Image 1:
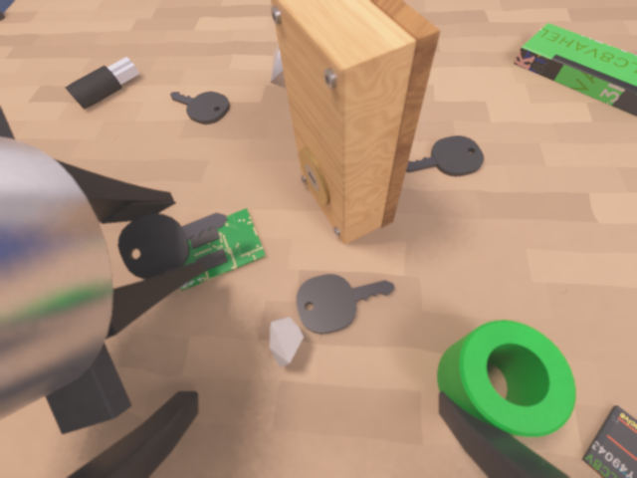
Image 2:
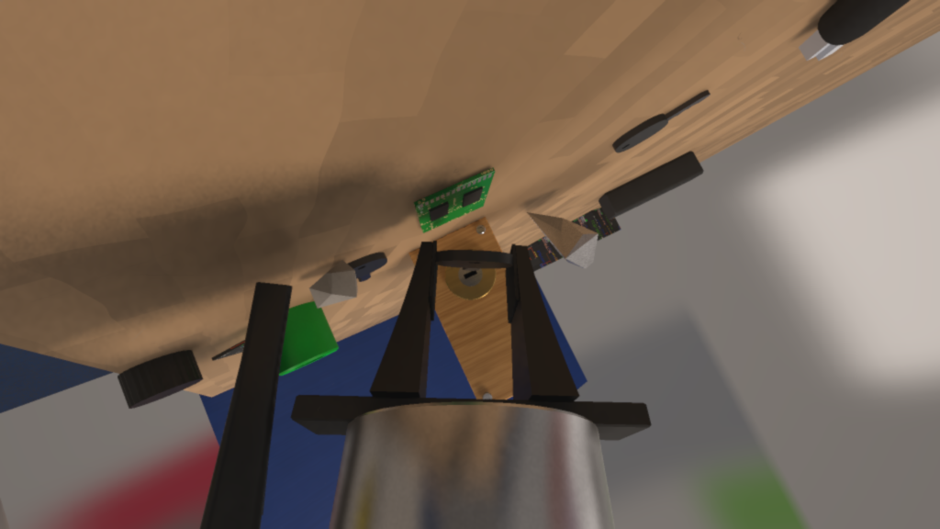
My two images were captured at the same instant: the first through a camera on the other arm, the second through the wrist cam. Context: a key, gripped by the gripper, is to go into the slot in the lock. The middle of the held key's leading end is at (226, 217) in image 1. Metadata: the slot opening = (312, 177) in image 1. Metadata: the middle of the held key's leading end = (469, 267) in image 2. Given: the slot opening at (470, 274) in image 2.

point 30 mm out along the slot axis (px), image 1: (250, 205)
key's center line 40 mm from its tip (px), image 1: (132, 255)
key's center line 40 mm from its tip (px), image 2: (475, 257)
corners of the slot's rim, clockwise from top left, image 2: (463, 274), (475, 269), (477, 273), (465, 279)
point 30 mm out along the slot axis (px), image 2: (470, 268)
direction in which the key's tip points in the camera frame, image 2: [-0.04, 0.09, 0.99]
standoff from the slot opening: 41.1 mm
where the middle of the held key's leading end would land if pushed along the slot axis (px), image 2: (469, 275)
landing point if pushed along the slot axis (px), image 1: (312, 178)
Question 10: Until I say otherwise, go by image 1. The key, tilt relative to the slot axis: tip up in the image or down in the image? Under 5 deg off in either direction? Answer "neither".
neither
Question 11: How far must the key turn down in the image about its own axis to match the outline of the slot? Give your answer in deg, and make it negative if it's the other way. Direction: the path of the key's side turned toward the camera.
-27.6
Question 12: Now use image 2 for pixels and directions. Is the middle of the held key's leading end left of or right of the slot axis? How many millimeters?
left, 0.5 mm
